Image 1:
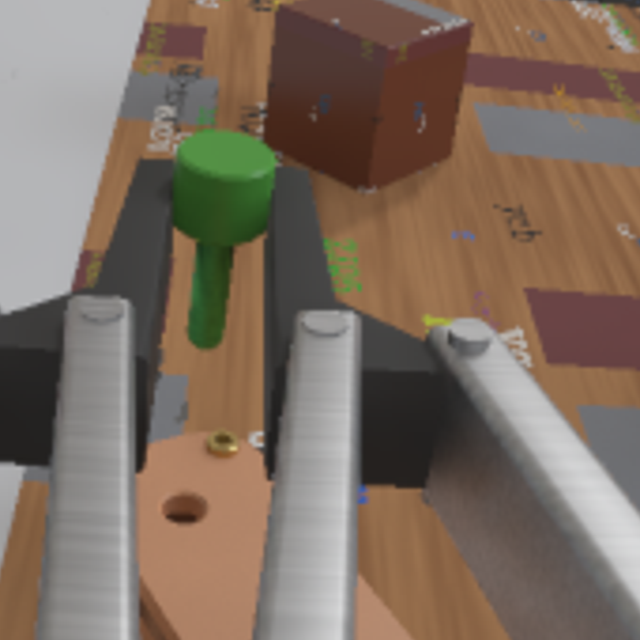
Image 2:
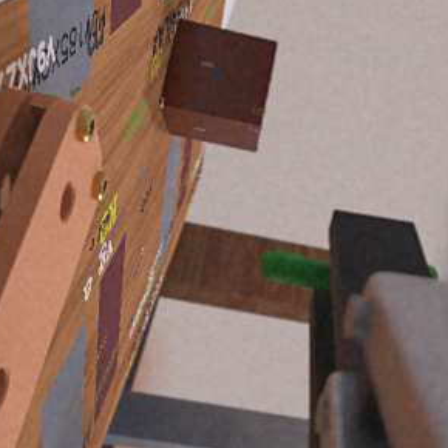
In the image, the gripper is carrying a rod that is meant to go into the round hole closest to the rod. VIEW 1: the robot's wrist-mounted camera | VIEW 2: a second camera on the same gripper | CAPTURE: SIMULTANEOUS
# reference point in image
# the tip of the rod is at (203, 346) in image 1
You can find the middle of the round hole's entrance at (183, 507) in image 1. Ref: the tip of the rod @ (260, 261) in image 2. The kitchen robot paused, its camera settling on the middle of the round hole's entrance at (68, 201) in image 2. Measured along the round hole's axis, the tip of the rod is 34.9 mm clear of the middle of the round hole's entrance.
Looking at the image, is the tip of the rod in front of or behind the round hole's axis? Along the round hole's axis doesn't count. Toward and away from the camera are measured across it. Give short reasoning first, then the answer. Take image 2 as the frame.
Image 2: tip at (260, 261), round hole at (68, 201)
Image 1: tip at (203, 346), round hole at (183, 507)
Let g be the gap along the axis, d the offset away from image 2's camera, and s the offset downward in image 2
s ≈ 4.0 mm
In image 2 it looks 32.6 mm out along the axis: 0.96 g + 0.27 d = 32.6
In image 1 it looks 1.1 mm across the axis (right is positive): 0.58 d + 0.82 s = 1.1
Solving: g = 35.0 mm, d = -3.8 mm
So: in front
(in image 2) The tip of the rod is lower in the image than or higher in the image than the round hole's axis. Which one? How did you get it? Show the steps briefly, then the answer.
Tip at (260, 261), round hole at (68, 201)
Gap along the axis ≈ 34.9 mm
Pushed straight in, it lands at (57, 222)
Its miss has a component of 22.9 px toward the bottom of the picture
Scale that way ≈ 5.79 px/mm
Offset = 22.9 / 5.79 = 4.0 mm
So: lower
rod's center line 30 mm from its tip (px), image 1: (225, 157)
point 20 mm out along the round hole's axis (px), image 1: (191, 407)
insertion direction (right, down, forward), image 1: [-0.09, 0.87, 0.48]
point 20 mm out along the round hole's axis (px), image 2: (182, 223)
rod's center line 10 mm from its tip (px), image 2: (315, 274)
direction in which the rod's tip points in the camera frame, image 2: [-0.97, -0.23, -0.11]
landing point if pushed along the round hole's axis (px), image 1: (188, 530)
